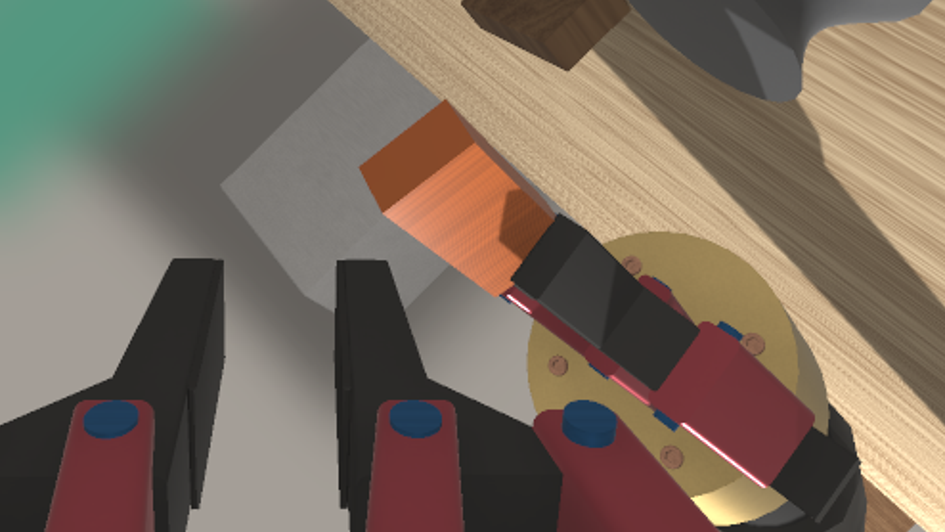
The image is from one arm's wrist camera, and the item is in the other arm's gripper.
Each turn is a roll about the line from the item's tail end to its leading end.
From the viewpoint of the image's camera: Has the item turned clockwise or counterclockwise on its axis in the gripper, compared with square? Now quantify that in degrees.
Clockwise, 19.4 degrees
